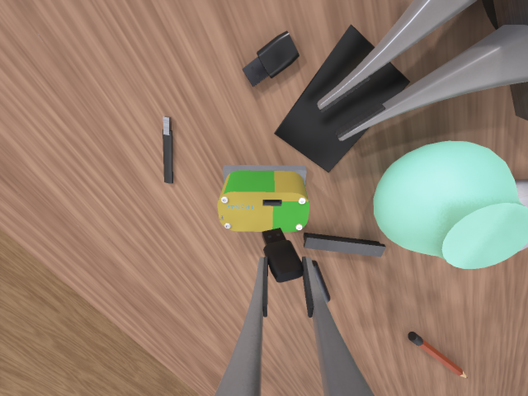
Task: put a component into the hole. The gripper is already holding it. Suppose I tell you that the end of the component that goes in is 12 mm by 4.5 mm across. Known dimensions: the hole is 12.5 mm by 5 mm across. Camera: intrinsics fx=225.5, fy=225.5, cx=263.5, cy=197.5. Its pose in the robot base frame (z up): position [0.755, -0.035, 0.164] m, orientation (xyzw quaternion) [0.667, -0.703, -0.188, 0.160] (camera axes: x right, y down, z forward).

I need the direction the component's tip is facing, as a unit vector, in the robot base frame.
[0.13, 0.28, -0.95]

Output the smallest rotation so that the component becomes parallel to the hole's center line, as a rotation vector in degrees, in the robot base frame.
[-17, 3, -1]

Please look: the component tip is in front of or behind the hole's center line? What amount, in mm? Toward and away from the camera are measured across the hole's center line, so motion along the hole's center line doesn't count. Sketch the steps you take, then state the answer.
Tip at [271, 231], hole at [272, 202]
Gap along the axis ≈ 16.2 mm
Pushed straight in, it lands at [271, 215]
Its miss has a component of 12.8 px away from the viewer
Scale that way ≈ 1.22 px/mm
Offset = 12.8 / 1.22 = 10.5 mm
=> Behind, 10.5 mm

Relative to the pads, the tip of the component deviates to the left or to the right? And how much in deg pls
Left, 17 degrees
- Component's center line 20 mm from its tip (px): [281, 256]
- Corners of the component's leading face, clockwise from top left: [261, 231], [280, 227], [280, 232], [261, 236]
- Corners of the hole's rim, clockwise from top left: [262, 199], [282, 199], [281, 206], [262, 205]
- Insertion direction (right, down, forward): [0.03, -0.55, 0.84]
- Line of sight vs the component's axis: 47 degrees
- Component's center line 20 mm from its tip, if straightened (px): [271, 257]
